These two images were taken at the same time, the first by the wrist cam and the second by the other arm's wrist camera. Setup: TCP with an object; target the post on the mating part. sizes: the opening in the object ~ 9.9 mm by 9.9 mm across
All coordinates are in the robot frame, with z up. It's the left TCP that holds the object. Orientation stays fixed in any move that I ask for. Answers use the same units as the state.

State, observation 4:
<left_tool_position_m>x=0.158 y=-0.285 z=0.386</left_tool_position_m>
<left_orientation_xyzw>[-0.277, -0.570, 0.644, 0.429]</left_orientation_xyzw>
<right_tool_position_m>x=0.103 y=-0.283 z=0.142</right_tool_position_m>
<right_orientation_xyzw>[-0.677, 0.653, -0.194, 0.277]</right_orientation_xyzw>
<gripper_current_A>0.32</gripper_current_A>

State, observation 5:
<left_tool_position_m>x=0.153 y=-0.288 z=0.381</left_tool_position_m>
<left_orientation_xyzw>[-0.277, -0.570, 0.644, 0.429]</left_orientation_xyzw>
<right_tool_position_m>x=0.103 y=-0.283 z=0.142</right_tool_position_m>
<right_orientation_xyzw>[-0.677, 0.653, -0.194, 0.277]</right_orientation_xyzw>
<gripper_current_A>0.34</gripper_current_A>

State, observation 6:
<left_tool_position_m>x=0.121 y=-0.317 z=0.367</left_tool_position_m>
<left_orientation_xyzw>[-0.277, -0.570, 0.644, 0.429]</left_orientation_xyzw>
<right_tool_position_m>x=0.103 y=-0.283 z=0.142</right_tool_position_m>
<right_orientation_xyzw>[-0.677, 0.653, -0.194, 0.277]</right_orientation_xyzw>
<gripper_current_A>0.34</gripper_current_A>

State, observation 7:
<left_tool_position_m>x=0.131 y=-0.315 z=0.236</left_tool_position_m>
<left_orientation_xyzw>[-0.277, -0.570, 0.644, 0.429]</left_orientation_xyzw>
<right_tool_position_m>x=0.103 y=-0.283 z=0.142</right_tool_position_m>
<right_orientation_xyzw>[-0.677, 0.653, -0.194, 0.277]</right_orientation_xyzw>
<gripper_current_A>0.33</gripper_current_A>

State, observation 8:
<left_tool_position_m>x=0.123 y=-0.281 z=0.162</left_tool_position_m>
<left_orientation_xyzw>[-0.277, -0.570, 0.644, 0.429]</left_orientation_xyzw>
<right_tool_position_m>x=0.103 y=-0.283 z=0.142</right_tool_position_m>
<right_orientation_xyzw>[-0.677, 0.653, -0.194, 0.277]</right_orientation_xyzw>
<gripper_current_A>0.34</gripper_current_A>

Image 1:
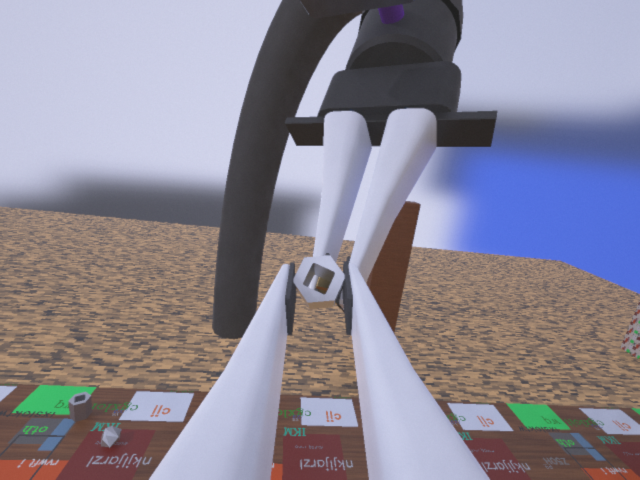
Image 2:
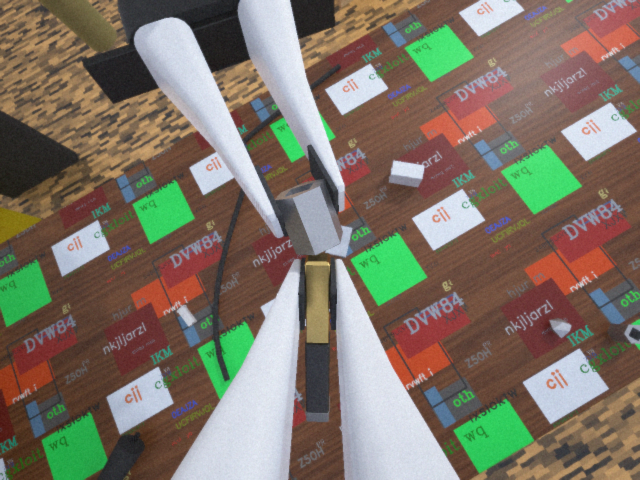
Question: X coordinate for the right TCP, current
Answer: 0.103

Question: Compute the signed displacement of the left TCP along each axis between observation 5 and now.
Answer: x=-0.030 y=0.007 z=-0.219

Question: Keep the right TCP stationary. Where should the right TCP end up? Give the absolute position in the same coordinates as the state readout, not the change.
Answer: x=0.103 y=-0.283 z=0.142
